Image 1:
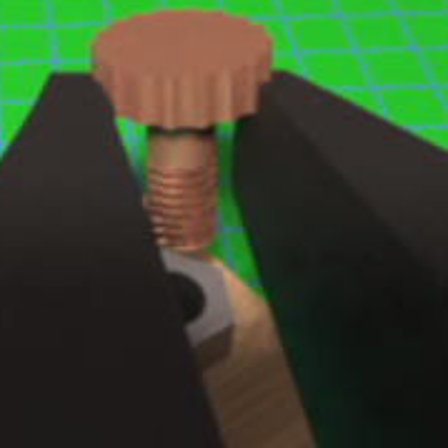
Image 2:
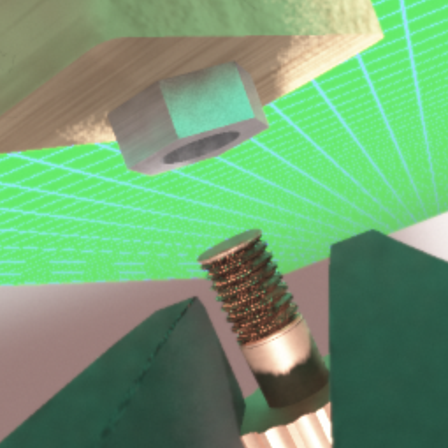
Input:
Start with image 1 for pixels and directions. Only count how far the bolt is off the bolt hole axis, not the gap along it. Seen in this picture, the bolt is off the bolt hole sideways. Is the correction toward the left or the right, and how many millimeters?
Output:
Toward the left, 1 mm

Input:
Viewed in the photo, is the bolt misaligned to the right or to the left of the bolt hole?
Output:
Right

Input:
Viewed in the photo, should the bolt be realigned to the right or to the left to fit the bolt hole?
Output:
Left

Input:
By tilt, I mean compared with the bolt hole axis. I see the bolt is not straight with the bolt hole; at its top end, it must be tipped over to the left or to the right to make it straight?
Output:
It must be tipped to the right.

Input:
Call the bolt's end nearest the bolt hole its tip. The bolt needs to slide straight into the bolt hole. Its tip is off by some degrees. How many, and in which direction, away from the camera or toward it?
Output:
12.8 degrees, toward the camera.

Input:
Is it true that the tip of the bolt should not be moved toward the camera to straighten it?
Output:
Yes

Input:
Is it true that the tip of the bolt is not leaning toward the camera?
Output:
No
